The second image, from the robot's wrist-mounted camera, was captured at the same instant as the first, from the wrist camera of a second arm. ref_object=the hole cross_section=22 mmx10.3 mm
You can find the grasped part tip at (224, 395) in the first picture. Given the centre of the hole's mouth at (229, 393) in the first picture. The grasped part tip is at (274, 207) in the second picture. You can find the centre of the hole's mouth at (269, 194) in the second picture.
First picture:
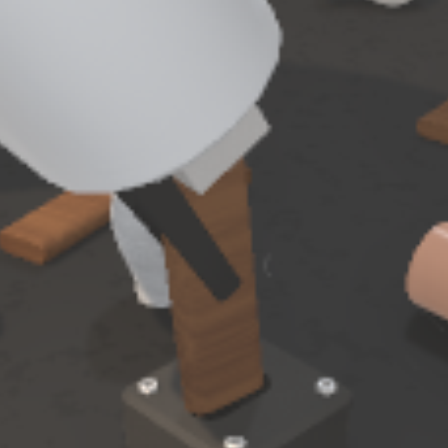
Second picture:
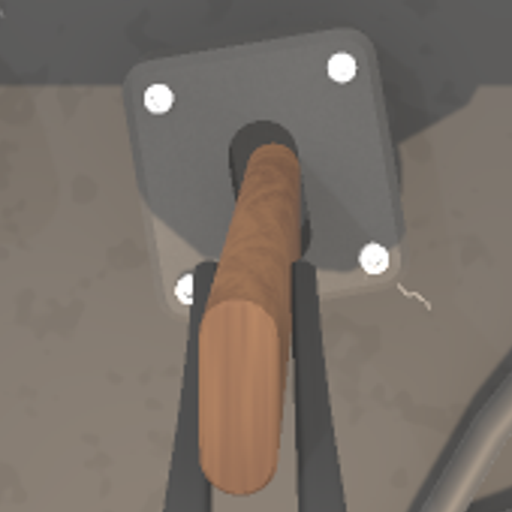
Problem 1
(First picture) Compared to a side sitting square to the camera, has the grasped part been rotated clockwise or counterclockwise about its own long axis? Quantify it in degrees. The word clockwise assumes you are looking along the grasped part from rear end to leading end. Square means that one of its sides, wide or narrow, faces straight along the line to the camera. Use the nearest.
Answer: 31° counterclockwise
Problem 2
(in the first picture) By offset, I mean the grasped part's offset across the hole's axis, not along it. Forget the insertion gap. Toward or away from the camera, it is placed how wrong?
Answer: Too much toward the camera
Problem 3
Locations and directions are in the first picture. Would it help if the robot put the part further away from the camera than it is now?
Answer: Yes
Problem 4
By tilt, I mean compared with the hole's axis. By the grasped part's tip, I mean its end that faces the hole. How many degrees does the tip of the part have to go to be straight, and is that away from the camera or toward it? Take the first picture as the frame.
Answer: 2°, away from the camera
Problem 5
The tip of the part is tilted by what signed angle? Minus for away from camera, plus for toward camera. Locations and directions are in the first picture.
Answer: +2°
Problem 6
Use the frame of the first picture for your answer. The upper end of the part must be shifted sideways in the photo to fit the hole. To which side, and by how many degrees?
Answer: Right, 5°
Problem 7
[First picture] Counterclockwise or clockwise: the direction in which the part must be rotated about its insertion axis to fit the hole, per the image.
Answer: counterclockwise
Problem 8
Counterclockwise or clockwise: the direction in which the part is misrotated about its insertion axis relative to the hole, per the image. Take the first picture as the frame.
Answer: clockwise
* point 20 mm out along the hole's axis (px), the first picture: (229, 318)
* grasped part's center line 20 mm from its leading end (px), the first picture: (215, 317)
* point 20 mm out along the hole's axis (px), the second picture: (271, 233)
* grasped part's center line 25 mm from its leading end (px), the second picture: (262, 271)
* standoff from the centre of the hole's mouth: 0.8 mm
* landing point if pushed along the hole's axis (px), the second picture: (273, 206)
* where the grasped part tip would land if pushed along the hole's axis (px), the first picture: (224, 397)
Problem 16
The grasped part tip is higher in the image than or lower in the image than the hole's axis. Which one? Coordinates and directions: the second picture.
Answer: lower
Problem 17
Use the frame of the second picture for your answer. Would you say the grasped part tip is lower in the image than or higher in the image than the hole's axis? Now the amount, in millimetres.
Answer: 1.7 mm lower
